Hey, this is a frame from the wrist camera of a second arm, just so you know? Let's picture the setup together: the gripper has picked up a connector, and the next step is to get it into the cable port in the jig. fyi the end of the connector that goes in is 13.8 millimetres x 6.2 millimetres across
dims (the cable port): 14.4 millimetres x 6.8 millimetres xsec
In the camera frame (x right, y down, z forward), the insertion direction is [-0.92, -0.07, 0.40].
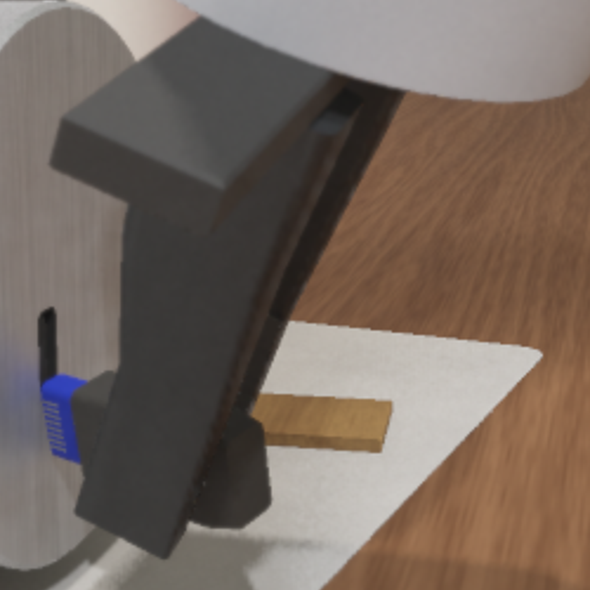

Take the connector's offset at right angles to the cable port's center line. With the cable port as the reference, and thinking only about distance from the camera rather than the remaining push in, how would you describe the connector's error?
Further from the camera than the target

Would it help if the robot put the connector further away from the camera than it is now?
No

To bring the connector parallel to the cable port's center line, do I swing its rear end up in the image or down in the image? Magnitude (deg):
up, 7°

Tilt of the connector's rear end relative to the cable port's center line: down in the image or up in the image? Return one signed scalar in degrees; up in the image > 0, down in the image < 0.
-7

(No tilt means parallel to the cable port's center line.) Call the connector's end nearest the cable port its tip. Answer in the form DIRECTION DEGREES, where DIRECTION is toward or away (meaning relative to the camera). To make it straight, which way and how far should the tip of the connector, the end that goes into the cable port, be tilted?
toward 19

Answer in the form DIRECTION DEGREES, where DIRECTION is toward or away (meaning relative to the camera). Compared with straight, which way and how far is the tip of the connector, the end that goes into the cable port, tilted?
away 19

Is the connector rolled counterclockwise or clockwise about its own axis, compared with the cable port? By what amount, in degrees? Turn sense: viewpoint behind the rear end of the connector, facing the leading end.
counterclockwise, 12°

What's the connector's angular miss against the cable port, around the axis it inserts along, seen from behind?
12 degrees counterclockwise
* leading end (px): (58, 414)
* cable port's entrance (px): (48, 351)
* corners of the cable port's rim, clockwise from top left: (37, 313), (55, 303), (58, 387), (40, 398)
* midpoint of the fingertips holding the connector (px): (157, 482)
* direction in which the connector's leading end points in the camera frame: [-0.72, -0.17, 0.67]
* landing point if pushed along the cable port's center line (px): (50, 414)
